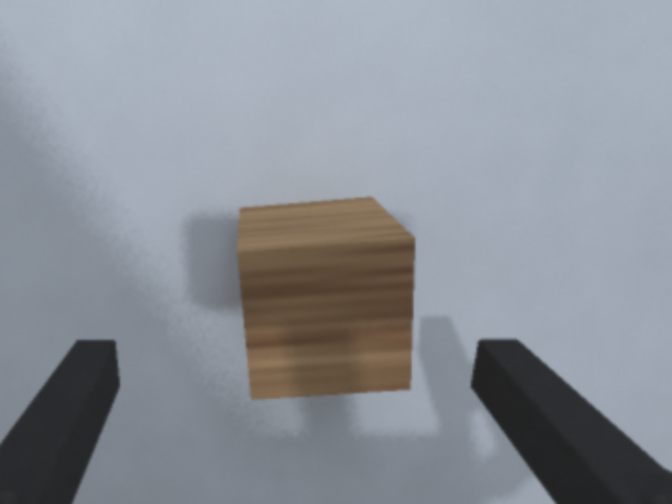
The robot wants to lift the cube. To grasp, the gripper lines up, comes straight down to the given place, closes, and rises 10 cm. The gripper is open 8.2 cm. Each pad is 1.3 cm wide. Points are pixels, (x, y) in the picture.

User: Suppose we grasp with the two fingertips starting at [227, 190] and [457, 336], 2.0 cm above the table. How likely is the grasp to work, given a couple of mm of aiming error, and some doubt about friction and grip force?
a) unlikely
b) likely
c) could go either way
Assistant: c
